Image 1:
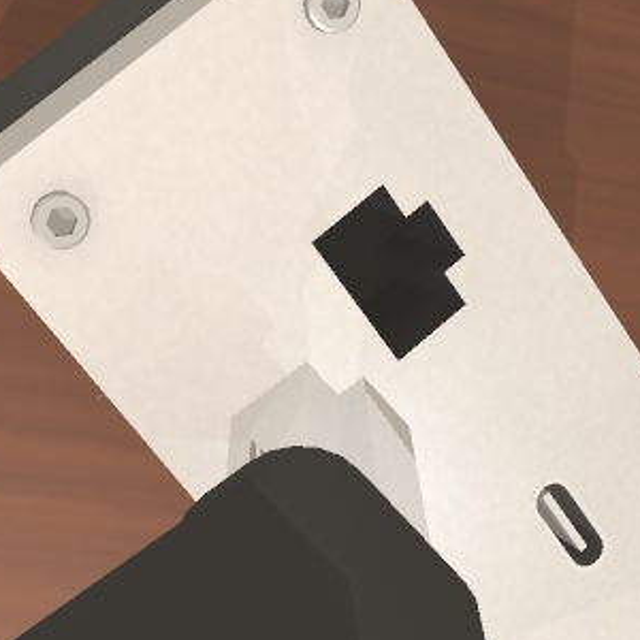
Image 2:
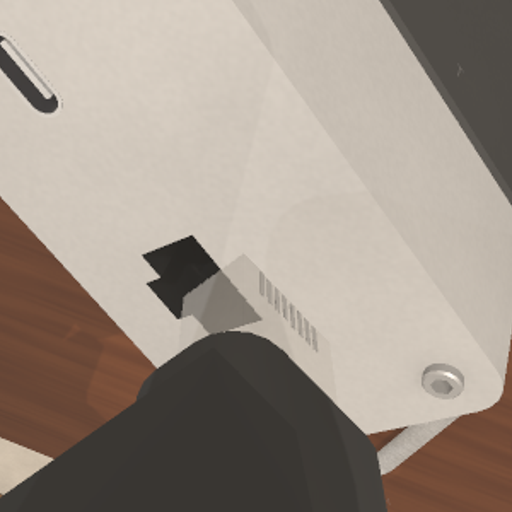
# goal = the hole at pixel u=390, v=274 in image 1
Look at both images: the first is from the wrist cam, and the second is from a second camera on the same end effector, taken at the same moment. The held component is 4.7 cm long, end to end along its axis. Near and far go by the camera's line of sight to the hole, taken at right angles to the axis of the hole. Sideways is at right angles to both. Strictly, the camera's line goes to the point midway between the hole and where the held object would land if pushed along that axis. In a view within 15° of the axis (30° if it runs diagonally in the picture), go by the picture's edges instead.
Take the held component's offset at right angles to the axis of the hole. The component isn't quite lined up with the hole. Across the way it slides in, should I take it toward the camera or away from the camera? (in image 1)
away
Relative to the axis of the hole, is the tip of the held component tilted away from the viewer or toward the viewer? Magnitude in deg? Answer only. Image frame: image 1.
Away, 7 deg
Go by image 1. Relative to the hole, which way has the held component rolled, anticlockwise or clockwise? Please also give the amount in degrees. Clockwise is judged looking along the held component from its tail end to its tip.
Anticlockwise, 5 deg
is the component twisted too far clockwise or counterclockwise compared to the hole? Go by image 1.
counterclockwise
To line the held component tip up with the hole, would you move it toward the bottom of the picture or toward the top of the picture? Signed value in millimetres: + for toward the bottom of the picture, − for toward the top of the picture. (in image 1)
-13.3
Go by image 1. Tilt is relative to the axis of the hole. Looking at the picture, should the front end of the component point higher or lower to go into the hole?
lower
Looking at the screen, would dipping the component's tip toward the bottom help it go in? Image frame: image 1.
Yes
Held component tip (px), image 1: [323, 445]
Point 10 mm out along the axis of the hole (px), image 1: [444, 294]
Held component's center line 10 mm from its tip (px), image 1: [327, 528]
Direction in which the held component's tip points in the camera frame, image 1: [0.01, -0.42, 0.91]
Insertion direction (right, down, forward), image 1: [-0.29, -0.18, 0.94]
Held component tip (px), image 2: [257, 318]
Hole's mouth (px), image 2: [202, 287]
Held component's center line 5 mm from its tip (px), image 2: [258, 352]
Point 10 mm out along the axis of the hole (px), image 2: [167, 357]
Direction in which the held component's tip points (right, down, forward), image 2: [0.01, -0.46, 0.89]
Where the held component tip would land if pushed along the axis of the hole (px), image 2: [293, 234]
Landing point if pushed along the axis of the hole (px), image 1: [275, 404]
